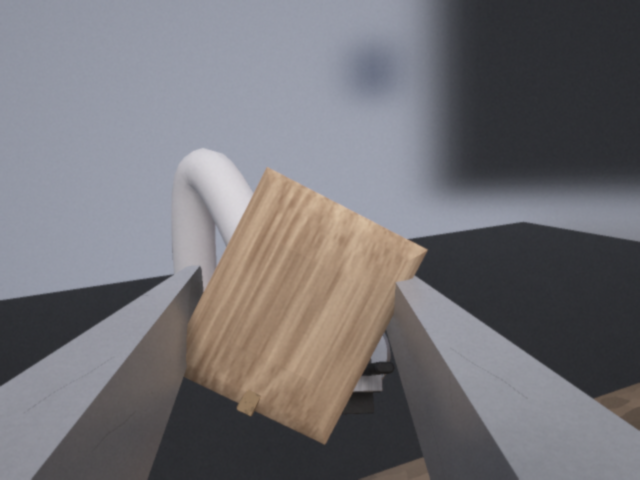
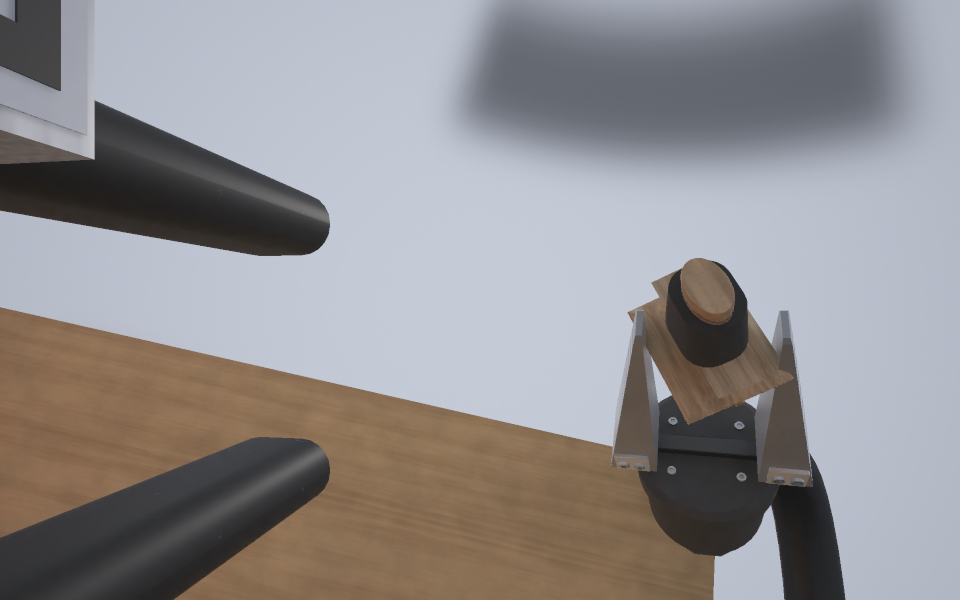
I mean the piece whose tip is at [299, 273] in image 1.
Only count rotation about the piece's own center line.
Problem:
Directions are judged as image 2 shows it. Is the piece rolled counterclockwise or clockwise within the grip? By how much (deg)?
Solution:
counterclockwise, 28°
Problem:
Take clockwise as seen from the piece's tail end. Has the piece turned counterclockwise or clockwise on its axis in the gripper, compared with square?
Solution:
clockwise
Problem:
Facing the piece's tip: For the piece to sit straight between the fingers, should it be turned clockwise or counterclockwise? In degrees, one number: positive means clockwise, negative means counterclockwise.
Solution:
28
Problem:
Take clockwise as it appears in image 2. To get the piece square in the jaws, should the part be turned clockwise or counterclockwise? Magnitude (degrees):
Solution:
clockwise, 28°
